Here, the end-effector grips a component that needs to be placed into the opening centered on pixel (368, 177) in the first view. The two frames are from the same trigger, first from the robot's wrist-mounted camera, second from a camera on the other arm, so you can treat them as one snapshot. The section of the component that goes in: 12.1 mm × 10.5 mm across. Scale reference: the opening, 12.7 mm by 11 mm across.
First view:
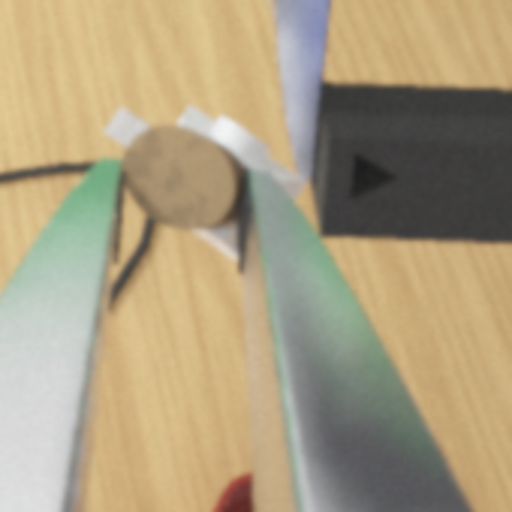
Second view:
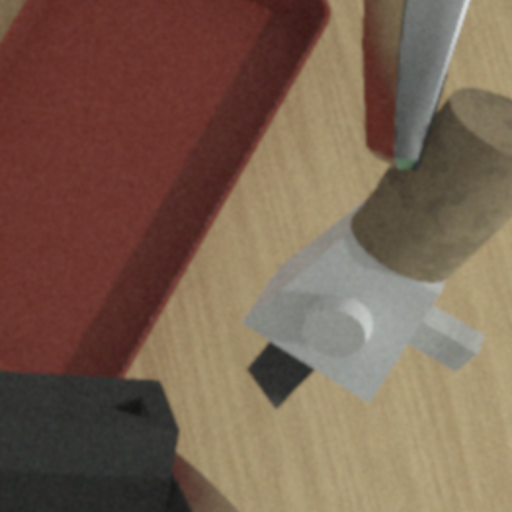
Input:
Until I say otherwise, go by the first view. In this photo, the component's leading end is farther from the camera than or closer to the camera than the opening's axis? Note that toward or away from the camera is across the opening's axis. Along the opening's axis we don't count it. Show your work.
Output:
The first view: tip at [231, 189], opening at [368, 177]
The second view: tip at [271, 386], opening at [131, 406]
Let g be the gap along the axis, d the offset away from the first view's camera, and s the offset to the right in the first view
s ≈ -31.4 mm
In the first view it looks -5.4 mm out along the axis: 0.48 g + 0.87 d + 0.1 s = -5.4
In the second view it looks 9.7 mm out along the axis: 0.89 g + 0.41 d - 0.18 s = 9.7
Solving: g = 7.7 mm, d = -6.8 mm
=> closer
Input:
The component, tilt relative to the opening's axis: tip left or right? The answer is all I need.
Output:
right
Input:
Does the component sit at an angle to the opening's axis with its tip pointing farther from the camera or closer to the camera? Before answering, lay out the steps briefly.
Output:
Tip at [231, 189]
50 mm back along its center line: [199, 181]
If it were straight, that would be at [239, 315]
The difference has a component of 118.6 px closer to the camera
At about 4.62 px/mm, that's 118.6 / 4.62 = 25.7 mm
Its tail end leans asin(25.7 / 50) = 31° that way, so its tip points farther from the camera
=> farther
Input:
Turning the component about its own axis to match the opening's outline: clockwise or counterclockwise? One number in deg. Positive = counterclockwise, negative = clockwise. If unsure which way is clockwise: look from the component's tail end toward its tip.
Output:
29
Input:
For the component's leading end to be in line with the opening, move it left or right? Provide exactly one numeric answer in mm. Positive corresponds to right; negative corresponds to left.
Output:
31.4
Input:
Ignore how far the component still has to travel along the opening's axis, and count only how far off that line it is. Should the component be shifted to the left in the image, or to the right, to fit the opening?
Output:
It should be shifted to the right.
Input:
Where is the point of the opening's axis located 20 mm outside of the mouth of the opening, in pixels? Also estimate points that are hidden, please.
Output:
[380, 220]
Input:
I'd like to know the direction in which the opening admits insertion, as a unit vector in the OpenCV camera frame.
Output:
[0.03, -0.38, 0.93]
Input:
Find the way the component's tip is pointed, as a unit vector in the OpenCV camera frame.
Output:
[0.19, 0.13, 0.97]
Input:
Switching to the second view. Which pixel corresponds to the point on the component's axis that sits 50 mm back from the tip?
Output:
[408, 237]
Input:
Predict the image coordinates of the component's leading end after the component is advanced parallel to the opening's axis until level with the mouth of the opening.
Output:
[264, 413]
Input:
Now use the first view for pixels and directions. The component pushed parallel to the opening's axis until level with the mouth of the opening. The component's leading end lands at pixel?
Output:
[230, 174]
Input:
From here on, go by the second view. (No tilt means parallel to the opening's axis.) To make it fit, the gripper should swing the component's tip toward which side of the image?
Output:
Right
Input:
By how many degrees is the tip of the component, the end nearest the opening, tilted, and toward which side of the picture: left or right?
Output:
18° to the left
